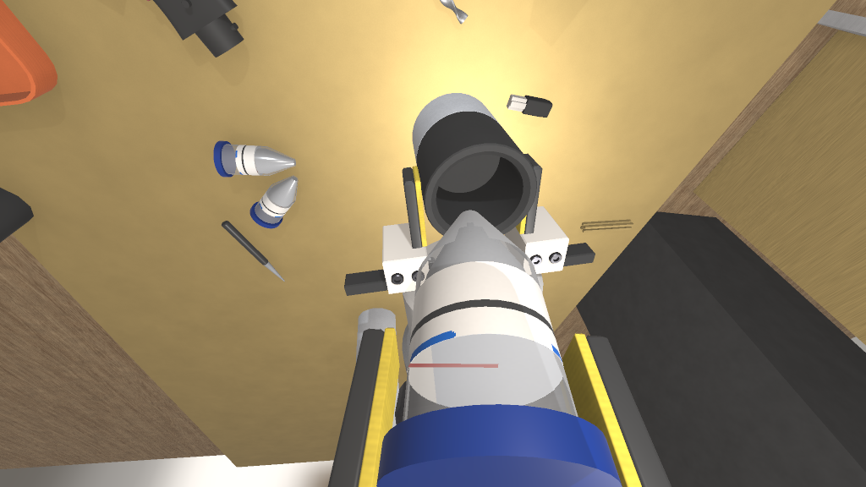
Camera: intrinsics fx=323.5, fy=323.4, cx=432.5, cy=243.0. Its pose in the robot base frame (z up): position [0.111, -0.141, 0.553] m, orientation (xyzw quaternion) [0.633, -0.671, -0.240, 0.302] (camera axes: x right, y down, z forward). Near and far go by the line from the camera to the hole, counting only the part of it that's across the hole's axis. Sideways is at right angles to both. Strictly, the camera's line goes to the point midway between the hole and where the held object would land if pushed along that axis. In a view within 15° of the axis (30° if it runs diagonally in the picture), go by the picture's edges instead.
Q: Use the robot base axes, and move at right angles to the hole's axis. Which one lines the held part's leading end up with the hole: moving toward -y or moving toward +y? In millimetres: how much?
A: -y, 6.2 mm

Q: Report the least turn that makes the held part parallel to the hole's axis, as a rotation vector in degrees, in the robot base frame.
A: [9, 1, -1]

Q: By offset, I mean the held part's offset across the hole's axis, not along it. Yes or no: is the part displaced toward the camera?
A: Yes

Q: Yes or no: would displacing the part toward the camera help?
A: No

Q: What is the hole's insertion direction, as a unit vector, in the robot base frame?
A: [-0.10, 0.02, -0.99]

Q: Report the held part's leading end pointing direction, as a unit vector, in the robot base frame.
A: [-0.08, -0.13, -0.99]

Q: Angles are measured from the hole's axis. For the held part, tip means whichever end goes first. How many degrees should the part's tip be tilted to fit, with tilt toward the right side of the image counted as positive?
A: -8°
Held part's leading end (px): (469, 219)
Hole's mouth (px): (481, 199)
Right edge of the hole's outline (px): (524, 181)
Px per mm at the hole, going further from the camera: 2.6
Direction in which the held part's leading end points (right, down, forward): [0.03, -0.65, 0.76]
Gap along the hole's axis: 11.3 mm
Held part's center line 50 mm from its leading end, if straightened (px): (529, 386)
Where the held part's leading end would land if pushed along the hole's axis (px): (462, 199)
